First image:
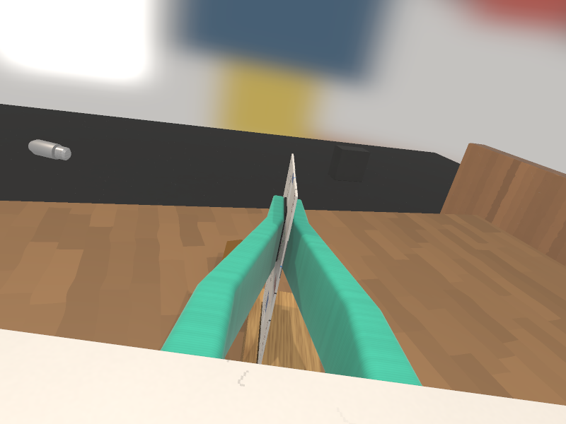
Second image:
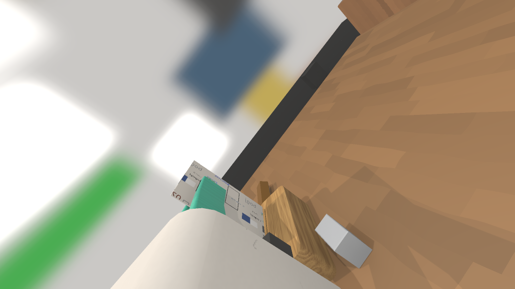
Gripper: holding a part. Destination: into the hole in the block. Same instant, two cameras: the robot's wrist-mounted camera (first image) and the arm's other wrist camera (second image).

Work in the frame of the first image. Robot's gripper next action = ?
It's lined up and straight, so push it straight in.
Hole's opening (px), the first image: (259,336)
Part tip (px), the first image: (261,330)
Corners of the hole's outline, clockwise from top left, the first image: (261,302), (263,303), (257,379), (254,379)
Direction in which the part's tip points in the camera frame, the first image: [-0.18, 0.89, 0.41]
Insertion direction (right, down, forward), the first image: [-0.18, 0.89, 0.41]
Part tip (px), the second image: (263,226)
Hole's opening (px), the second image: (266,228)
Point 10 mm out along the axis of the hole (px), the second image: (258,223)
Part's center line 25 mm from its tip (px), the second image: (242,213)
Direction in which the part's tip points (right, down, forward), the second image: [0.76, 0.60, 0.24]
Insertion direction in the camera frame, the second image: [0.76, 0.60, 0.24]
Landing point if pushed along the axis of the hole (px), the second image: (267,228)
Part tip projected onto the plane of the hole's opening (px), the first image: (260,336)
